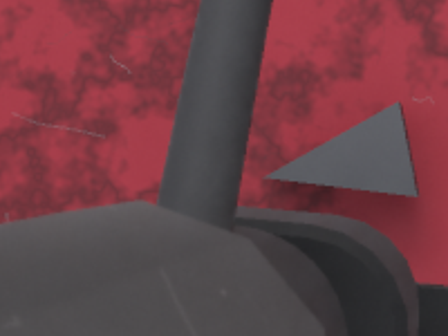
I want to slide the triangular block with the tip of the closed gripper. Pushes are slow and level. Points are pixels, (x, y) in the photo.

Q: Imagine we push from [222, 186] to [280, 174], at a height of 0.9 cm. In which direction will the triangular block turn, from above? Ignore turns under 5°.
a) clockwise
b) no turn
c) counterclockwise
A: b
